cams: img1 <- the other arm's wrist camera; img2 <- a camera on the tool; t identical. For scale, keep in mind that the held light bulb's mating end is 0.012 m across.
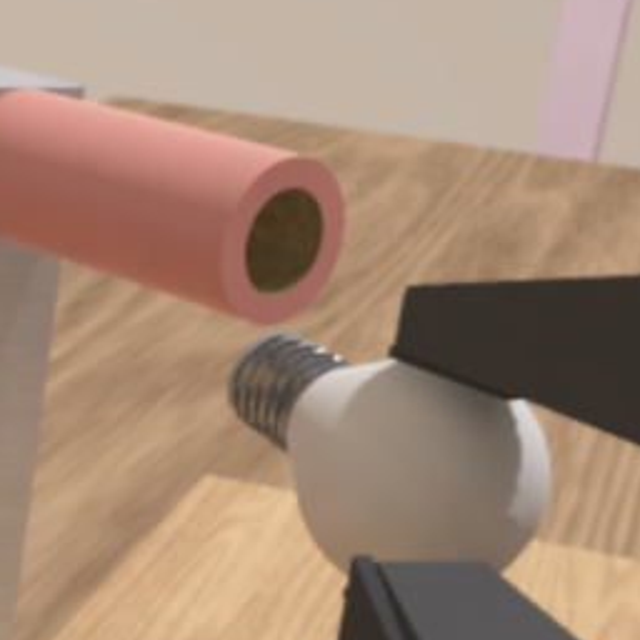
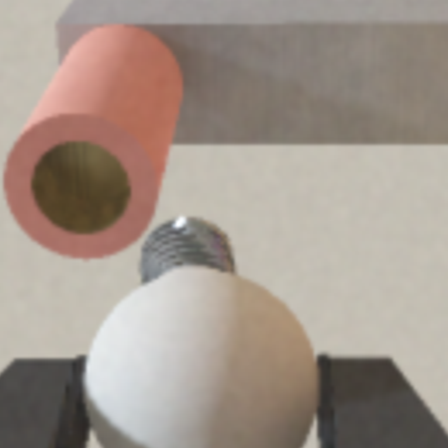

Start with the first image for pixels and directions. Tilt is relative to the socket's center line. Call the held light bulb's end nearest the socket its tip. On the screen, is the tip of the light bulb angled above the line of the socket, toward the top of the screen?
Yes
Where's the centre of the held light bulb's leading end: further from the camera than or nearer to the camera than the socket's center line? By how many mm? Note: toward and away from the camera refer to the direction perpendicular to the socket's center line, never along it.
2 mm nearer
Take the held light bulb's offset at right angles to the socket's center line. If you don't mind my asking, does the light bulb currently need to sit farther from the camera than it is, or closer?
farther
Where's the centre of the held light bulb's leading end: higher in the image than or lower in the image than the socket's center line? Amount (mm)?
15 mm lower
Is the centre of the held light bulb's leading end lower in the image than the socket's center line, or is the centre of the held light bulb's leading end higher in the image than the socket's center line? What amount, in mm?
15 mm lower
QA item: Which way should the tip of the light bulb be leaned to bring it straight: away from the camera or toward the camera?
The tip should be leaned 6° toward the camera.
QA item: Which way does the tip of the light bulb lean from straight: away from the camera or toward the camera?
The tip leans 6° away from the camera.
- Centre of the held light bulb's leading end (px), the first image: (267, 376)
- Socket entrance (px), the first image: (284, 242)
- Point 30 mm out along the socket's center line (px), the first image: (494, 303)
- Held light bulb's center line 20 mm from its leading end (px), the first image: (378, 449)
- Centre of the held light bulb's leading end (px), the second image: (186, 255)
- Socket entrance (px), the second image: (81, 188)
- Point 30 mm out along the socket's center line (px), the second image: (41, 287)
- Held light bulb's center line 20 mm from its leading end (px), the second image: (198, 349)
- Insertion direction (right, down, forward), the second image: [-0.01, -0.48, 0.88]
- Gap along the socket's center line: 7 mm
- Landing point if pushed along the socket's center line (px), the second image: (189, 235)
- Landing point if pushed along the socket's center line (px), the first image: (225, 361)
